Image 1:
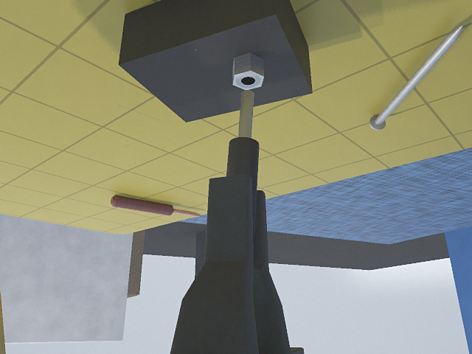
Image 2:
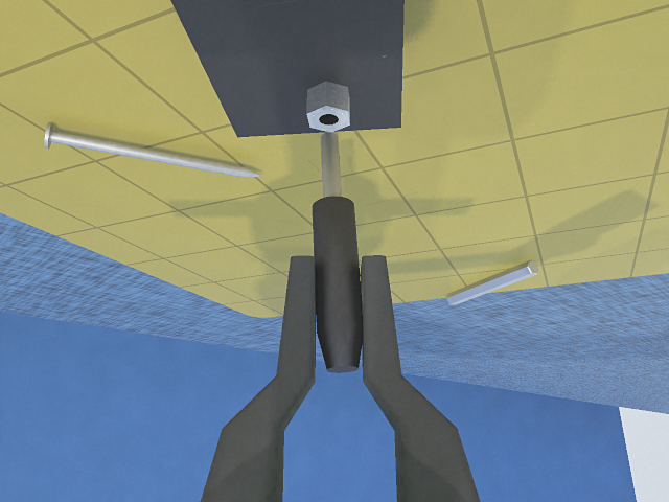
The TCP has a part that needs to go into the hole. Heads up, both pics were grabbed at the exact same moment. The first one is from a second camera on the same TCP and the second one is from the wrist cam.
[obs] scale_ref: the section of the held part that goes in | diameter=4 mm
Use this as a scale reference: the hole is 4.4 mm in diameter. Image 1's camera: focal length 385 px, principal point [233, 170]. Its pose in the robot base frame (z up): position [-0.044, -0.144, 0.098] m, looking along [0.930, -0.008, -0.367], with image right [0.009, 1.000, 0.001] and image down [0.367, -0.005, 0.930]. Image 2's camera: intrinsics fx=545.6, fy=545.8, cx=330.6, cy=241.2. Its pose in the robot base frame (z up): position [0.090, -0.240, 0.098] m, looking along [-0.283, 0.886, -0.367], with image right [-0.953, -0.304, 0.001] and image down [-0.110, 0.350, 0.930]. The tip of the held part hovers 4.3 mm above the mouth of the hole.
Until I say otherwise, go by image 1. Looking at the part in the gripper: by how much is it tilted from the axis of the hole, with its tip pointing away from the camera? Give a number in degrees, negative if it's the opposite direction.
+1.7

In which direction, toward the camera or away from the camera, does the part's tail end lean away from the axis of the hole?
Toward
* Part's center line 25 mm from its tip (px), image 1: [242, 166]
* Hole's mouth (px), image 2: [328, 119]
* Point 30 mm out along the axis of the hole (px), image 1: [249, 169]
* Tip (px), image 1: [247, 92]
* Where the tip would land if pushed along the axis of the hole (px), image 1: [247, 80]
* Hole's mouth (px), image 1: [248, 80]
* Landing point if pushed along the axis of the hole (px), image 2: [329, 119]

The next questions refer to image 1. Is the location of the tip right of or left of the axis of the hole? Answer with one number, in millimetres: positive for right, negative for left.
-0.2
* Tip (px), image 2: [329, 135]
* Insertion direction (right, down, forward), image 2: [0.00, -0.93, 0.37]

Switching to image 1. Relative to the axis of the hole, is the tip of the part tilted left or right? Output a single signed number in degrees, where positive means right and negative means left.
+4.2

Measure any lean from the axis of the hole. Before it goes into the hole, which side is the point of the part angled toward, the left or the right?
It's angled toward the right.

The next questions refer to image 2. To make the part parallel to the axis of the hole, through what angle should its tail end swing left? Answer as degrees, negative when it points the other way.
+2.7

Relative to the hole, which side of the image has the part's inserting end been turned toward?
Left

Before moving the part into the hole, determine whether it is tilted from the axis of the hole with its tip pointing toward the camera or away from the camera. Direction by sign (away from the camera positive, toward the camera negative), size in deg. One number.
+3.6

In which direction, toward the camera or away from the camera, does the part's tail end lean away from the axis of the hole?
Toward
